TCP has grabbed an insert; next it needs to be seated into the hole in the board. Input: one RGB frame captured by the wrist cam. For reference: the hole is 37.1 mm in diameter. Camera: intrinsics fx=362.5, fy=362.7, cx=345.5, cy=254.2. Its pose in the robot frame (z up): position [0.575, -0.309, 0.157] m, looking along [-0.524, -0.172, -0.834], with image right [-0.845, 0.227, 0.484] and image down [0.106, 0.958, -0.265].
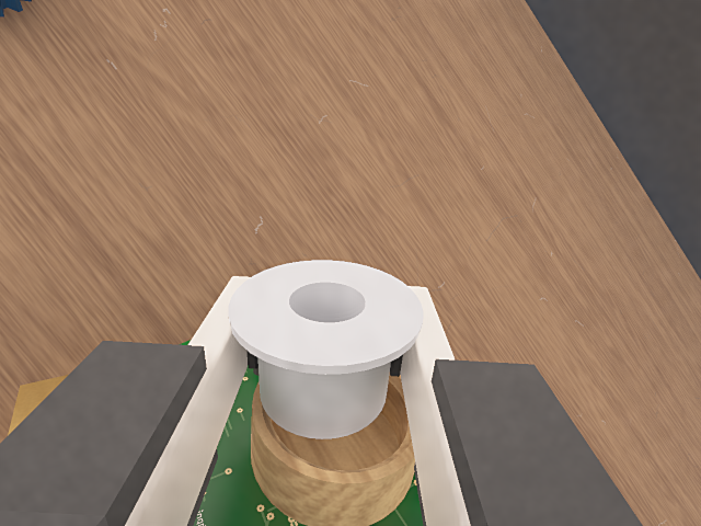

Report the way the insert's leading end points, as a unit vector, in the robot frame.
[-0.07, 0.79, -0.61]

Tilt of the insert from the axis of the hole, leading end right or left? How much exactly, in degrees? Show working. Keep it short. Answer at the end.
Leading end at (323, 384)
20 mm back along its center line: (326, 322)
If it were straight, that would be at (332, 321)
The difference has a component of 5.3 px left
At about 4.05 px/mm, that's 5.3 / 4.05 = 1.3 mm
Its rear end leans asin(1.3 / 20) = 4° that way, so its leading end points right
Answer: Right, 4°

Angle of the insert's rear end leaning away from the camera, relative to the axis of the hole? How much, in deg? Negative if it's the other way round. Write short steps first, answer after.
If it were straight, the insert would be seen about 47° from end-on
It's seen about 46° from end-on
Its rear end leans 47 - 46 = 1° toward the camera, so its leading end points away from the camera
Answer: -1

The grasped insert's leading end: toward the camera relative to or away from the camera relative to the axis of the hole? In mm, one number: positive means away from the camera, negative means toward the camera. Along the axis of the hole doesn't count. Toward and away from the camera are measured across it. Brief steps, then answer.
Leading end at (323, 384), hole at (340, 400)
Gap along the axis ≈ 2.8 mm
Pushed straight in, it lands at (322, 392)
Its miss has a component of 4.8 px away from the camera
Scale that way ≈ 2.77 px/mm
Offset = 4.8 / 2.77 = 1.7 mm
Answer: 1.7

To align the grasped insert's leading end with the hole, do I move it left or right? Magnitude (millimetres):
Right, 5.0 mm

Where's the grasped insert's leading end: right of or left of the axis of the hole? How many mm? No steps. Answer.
Left, 5.0 mm

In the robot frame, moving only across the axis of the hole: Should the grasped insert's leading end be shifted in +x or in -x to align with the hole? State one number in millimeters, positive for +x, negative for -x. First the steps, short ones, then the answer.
Move right ≈ 5.0 mm, along [-0.81, 0.36, 0.46]
Move away from the camera ≈ -1.7 mm, along [-0.58, -0.51, -0.64]
x: 5.0 × -0.81 + -1.7 × -0.58 = -3.1 mm
Answer: -3.1

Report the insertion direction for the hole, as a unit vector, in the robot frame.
[0.00, 0.78, -0.62]
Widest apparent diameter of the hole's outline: 141 px
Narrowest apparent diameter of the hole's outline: 107 px
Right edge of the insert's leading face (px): (386, 390)
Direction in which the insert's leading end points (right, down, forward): [-0.06, 0.91, 0.41]
